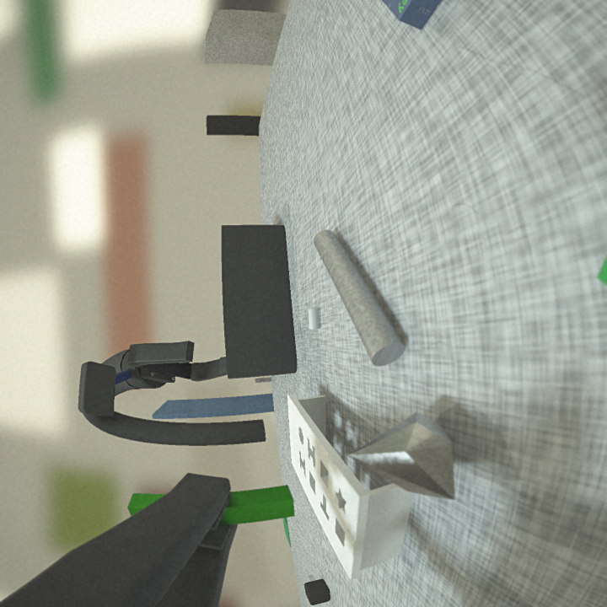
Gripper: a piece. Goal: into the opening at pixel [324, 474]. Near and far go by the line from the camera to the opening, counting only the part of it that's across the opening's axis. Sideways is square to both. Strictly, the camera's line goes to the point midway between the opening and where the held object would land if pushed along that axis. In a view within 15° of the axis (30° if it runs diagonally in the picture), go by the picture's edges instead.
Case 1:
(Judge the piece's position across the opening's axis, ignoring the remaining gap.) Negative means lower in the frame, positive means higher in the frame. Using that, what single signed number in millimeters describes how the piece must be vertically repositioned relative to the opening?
+9.4 mm
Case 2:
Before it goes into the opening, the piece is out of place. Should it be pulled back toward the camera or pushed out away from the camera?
Pushed out
